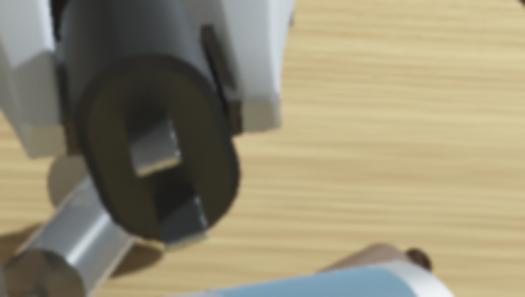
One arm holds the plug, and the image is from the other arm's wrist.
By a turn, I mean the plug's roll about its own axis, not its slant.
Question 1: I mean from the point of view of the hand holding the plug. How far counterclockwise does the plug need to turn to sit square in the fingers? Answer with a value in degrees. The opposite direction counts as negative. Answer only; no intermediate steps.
+14

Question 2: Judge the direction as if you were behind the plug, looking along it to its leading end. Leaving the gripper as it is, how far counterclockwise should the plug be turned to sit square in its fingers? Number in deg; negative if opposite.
+14

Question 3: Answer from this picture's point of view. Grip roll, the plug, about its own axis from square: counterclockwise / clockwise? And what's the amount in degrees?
counterclockwise, 14°

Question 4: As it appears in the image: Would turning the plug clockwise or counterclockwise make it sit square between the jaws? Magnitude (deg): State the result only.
clockwise, 14°
